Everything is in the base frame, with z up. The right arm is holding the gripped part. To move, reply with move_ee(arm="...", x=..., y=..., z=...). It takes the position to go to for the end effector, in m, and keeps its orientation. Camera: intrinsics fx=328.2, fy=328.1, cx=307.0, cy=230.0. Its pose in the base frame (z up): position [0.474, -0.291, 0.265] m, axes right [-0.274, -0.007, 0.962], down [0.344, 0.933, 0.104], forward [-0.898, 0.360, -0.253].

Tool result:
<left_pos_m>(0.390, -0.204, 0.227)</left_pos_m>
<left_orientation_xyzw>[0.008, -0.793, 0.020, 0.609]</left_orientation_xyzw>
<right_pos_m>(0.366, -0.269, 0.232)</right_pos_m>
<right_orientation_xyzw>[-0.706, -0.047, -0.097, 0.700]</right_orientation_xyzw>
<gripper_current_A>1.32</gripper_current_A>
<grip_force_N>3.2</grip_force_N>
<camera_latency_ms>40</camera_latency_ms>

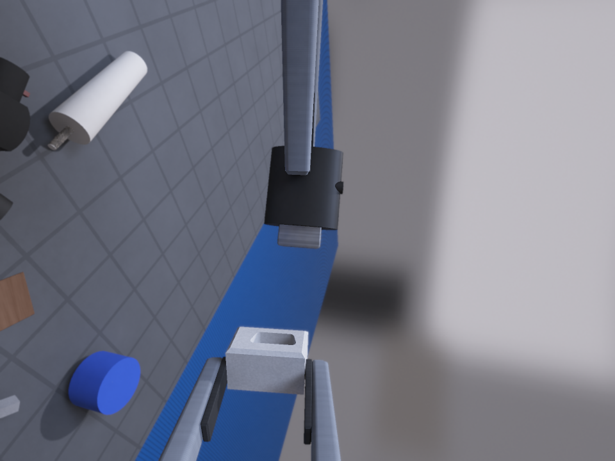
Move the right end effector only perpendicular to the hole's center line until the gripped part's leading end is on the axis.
move_ee(arm="right", x=0.371, y=-0.269, z=0.225)
